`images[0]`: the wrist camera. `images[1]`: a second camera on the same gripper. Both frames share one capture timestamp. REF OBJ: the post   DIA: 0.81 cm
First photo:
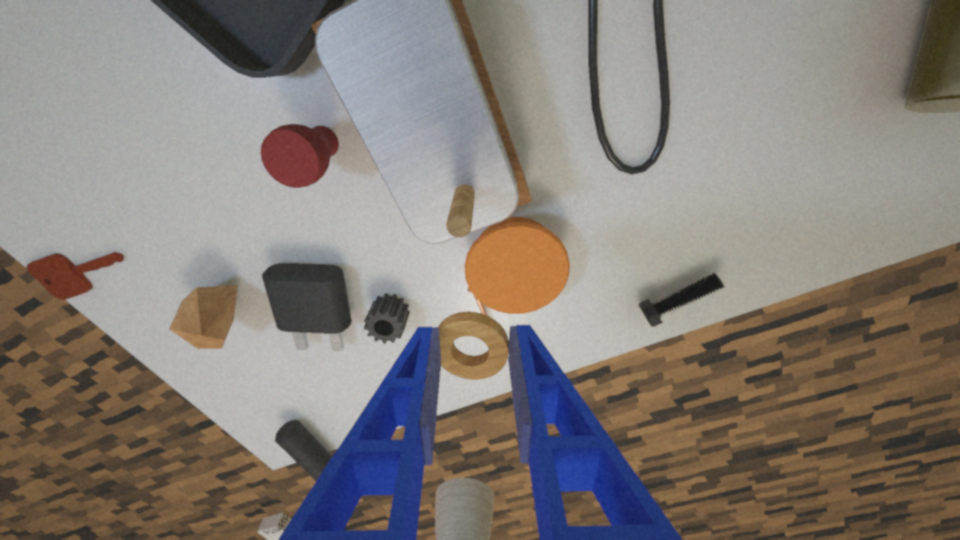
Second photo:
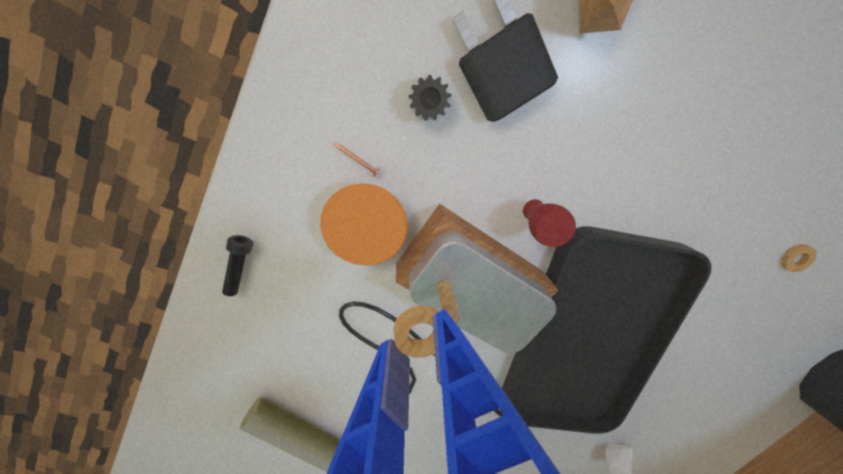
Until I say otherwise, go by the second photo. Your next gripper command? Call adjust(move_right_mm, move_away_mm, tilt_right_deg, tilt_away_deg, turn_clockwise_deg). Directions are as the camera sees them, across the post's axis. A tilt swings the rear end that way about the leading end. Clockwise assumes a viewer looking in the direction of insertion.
adjust(14.3, 18.6, -5, 2, 0)
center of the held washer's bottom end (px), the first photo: (471, 340)
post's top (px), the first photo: (458, 226)
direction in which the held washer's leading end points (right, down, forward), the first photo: [0.13, -0.49, 0.86]
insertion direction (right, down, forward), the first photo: [0.04, -0.50, 0.87]
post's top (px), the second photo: (451, 319)
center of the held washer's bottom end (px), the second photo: (420, 328)
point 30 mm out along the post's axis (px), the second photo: (462, 364)
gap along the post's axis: 27.1 mm
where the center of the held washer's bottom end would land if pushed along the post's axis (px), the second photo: (417, 291)
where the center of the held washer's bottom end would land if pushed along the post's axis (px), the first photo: (475, 289)
